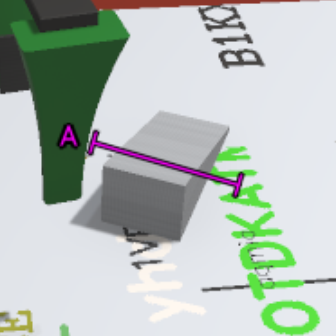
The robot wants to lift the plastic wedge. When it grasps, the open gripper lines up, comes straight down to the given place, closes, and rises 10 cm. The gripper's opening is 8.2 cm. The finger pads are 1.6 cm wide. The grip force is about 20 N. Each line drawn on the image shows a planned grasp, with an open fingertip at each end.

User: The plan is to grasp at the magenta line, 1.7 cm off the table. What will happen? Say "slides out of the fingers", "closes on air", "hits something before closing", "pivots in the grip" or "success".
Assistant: success
